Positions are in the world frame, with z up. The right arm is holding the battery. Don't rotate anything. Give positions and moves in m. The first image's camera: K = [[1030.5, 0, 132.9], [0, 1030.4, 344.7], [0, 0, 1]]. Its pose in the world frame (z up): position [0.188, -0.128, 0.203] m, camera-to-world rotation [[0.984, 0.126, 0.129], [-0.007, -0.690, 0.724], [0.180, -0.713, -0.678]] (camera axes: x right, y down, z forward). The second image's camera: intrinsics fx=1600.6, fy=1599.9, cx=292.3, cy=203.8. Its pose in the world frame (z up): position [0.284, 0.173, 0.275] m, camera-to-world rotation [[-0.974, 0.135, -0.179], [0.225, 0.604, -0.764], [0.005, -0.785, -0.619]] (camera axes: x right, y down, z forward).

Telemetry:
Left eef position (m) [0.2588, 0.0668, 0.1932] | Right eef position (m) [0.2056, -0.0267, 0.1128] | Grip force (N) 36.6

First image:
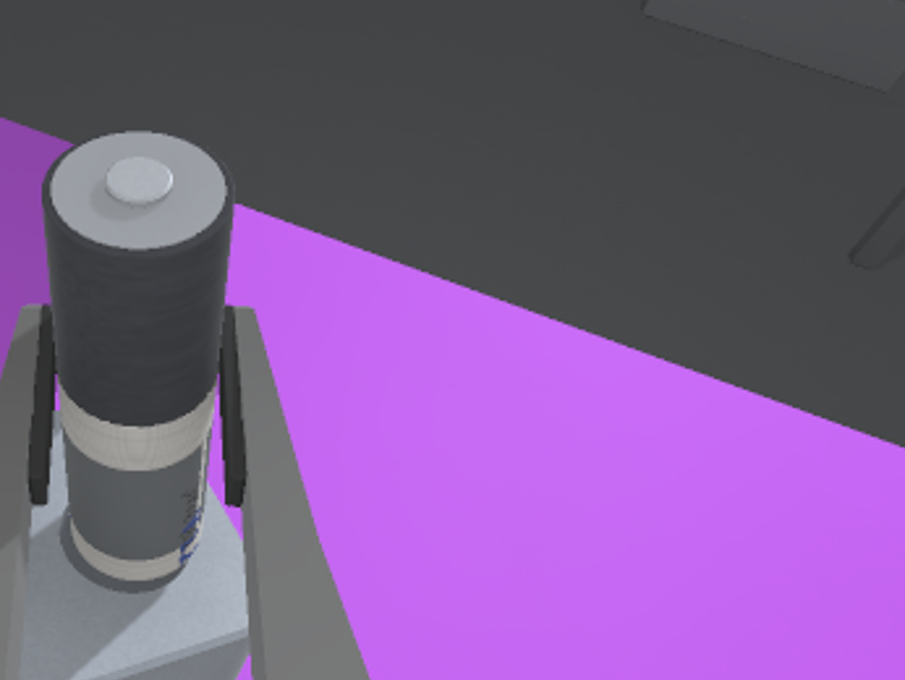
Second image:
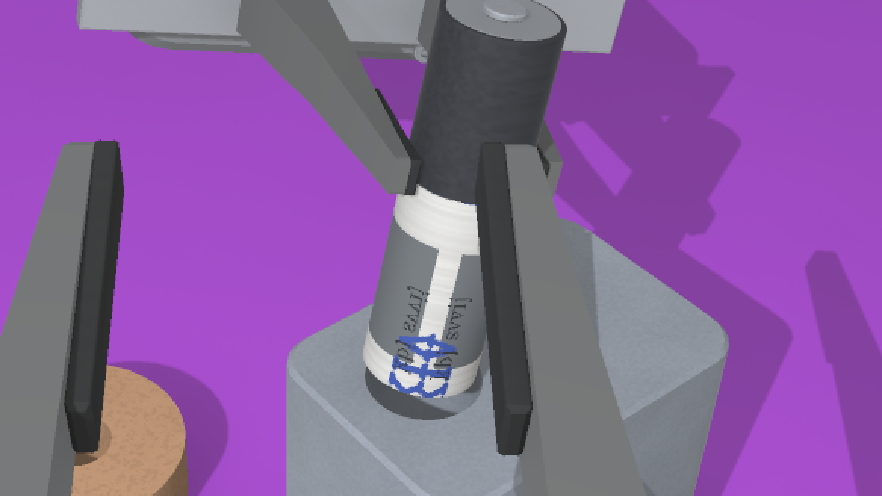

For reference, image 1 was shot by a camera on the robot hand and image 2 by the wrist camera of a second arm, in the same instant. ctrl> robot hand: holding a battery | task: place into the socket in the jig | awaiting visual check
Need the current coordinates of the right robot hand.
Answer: [0.2056, -0.0267, 0.1128]
